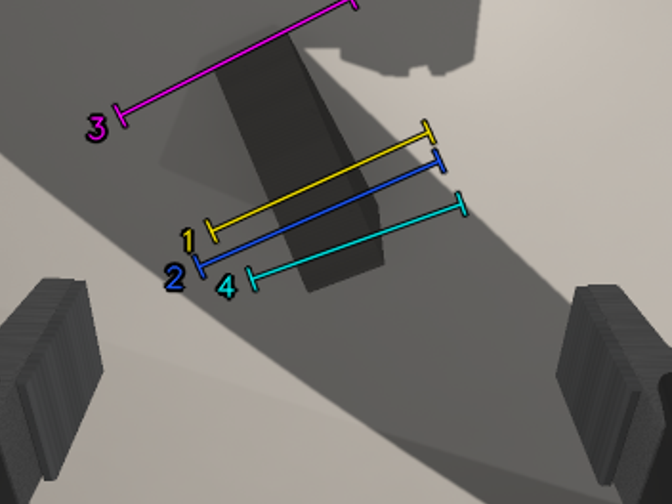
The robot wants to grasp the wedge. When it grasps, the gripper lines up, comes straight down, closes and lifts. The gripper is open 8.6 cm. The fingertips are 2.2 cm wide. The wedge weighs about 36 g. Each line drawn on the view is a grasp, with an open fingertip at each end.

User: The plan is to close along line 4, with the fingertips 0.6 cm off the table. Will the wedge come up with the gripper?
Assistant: Yes.
